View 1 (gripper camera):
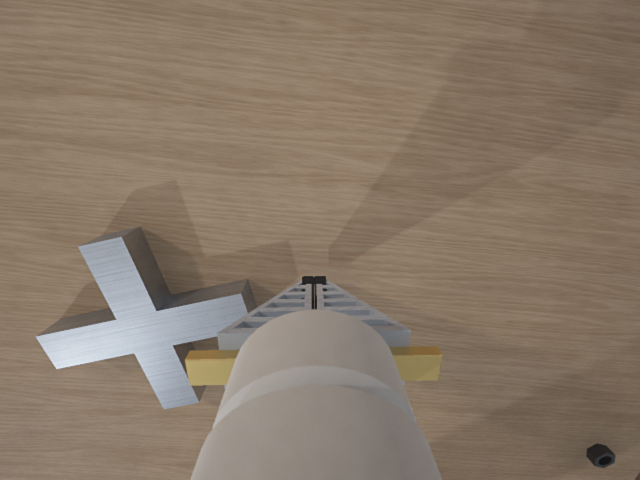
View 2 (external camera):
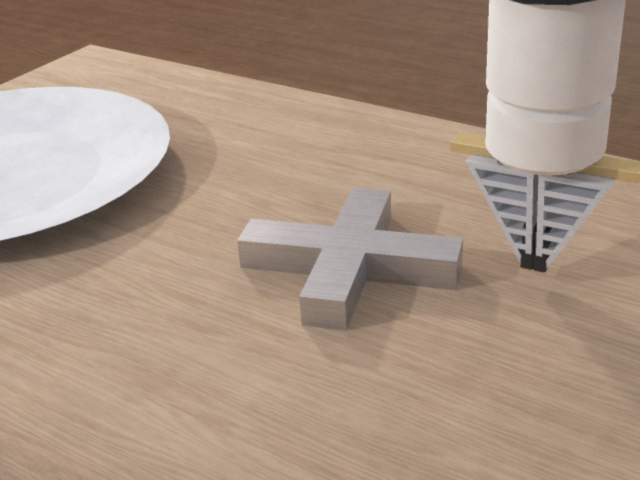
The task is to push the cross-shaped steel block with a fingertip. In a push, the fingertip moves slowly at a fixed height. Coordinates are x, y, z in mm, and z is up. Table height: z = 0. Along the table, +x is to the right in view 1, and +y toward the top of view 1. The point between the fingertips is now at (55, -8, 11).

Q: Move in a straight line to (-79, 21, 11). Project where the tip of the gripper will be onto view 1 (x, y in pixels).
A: (77, 242)

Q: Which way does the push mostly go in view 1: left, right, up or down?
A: left

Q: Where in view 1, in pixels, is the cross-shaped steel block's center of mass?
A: (153, 323)

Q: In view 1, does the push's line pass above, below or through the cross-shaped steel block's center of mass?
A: Above it

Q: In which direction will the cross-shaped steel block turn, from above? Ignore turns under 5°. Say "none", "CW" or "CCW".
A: CCW
